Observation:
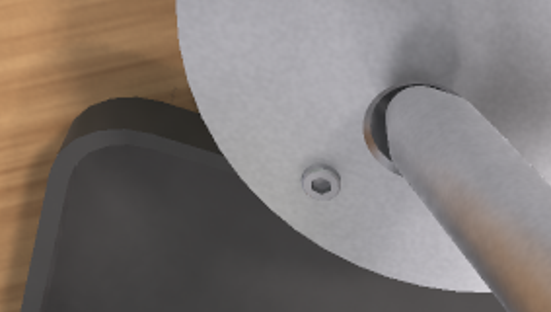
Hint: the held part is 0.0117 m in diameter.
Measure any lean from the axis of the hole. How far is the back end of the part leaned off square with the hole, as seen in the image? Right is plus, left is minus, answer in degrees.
18°
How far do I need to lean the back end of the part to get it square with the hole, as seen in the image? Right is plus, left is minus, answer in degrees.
-18°
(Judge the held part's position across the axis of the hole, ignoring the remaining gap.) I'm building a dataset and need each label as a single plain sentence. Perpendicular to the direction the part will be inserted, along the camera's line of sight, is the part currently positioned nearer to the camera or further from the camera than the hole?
It is positioned nearer to the camera.
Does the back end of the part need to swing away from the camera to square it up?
Yes
